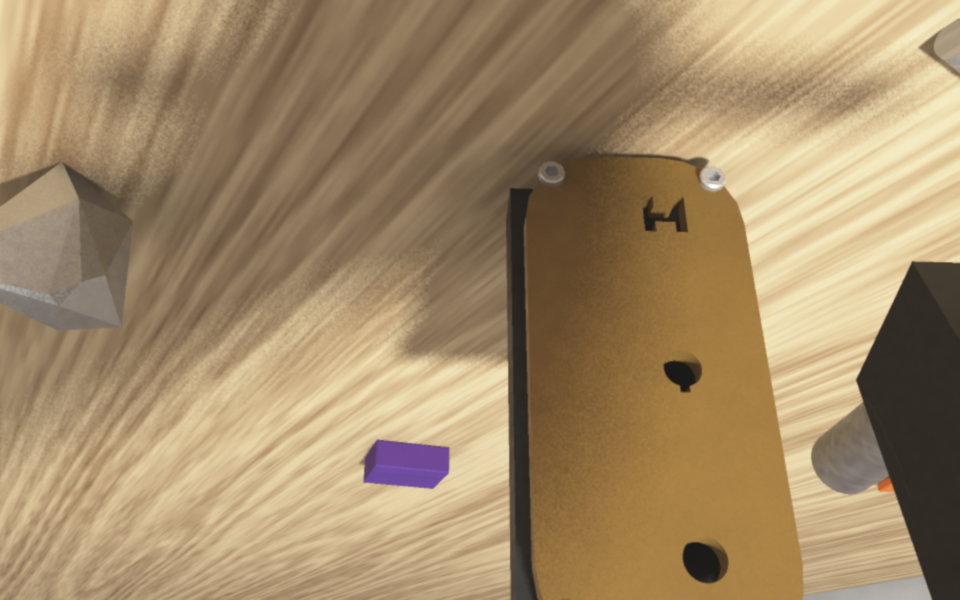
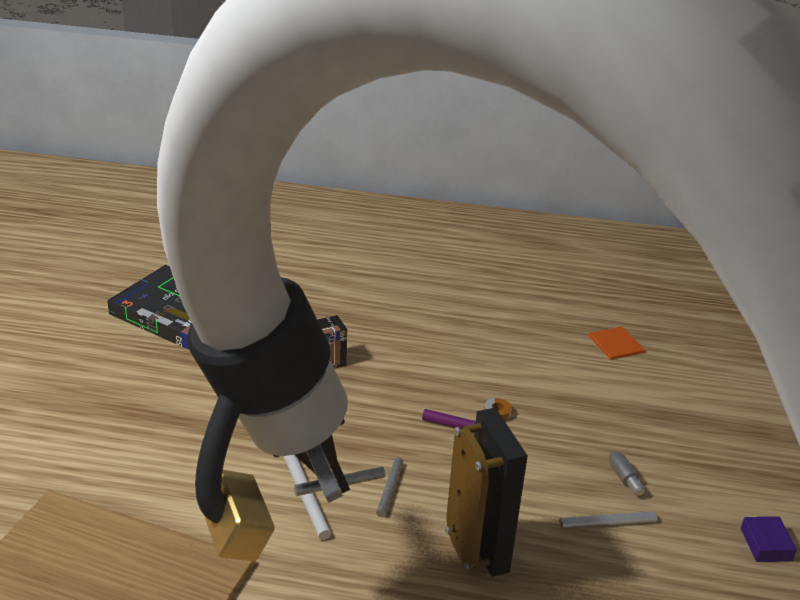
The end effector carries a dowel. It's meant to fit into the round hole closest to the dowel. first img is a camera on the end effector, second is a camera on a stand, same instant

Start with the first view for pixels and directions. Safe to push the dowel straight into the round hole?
Yes. It's lined up and straight, so push it straight in.
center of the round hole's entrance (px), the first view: (705, 559)
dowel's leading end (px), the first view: (843, 462)
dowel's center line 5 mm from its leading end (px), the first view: (863, 447)
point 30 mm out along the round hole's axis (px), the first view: (768, 515)
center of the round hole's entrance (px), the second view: (463, 455)
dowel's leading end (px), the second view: (383, 472)
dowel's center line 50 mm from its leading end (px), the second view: (305, 488)
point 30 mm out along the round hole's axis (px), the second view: (419, 464)
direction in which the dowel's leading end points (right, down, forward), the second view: [0.94, -0.15, 0.31]
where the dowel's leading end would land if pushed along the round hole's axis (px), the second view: (463, 455)
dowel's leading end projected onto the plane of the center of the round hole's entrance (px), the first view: (705, 559)
